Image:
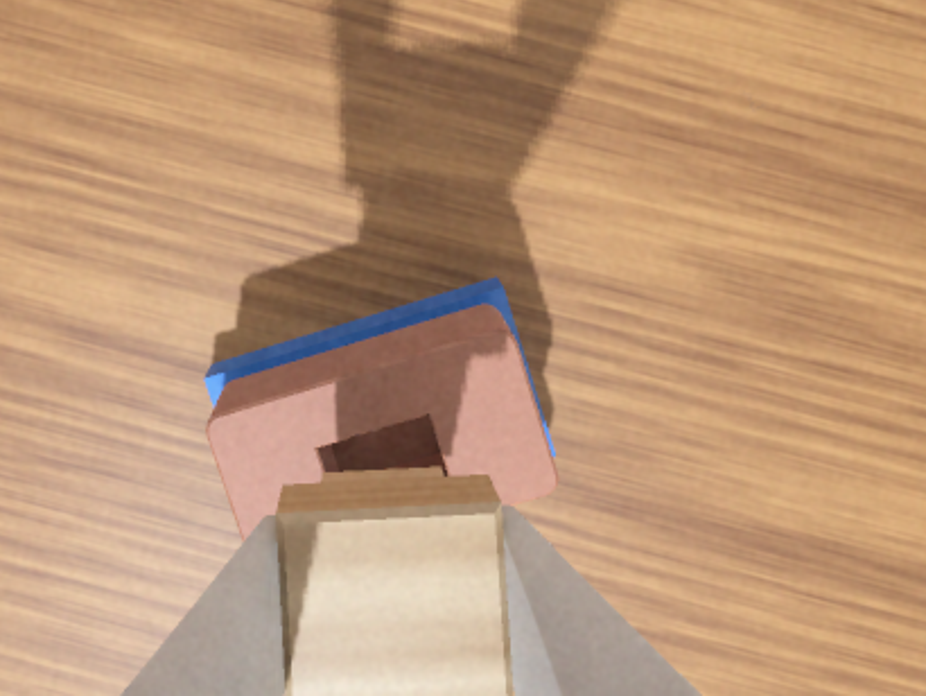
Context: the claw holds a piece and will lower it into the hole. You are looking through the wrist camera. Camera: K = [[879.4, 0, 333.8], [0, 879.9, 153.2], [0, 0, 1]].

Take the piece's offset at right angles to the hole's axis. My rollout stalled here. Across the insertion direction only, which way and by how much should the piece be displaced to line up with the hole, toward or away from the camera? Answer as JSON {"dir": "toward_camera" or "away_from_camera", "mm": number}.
{"dir": "toward_camera", "mm": 1.3}
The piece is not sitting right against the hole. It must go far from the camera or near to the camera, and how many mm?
Near to the camera, by 1.3 mm.
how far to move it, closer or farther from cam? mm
closer, 1.3 mm
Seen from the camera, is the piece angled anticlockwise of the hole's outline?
No
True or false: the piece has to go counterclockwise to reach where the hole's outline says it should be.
True.
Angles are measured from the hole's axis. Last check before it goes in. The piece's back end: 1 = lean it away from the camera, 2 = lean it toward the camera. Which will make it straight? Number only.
1
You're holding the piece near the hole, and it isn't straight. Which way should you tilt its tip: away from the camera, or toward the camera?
toward
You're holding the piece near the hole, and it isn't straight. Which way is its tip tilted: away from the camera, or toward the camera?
away
